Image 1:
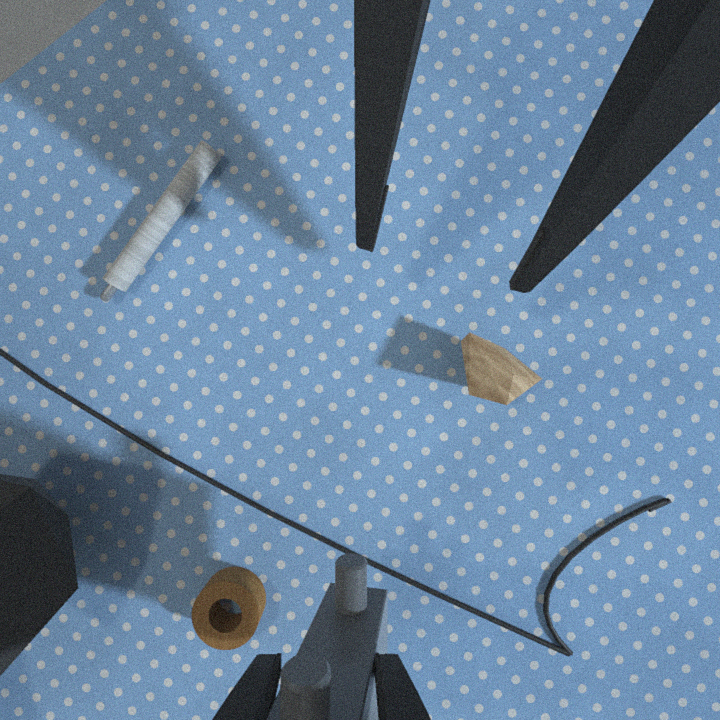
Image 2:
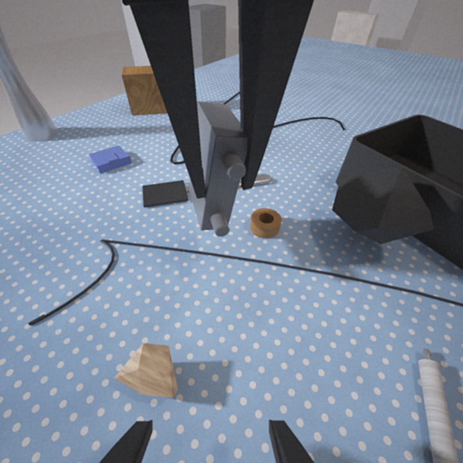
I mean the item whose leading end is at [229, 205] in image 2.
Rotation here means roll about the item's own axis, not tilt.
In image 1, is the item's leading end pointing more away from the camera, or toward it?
Toward
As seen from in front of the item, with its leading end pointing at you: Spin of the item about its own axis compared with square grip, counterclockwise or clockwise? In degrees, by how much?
Clockwise, 12 degrees
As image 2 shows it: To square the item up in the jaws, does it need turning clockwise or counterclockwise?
Counterclockwise
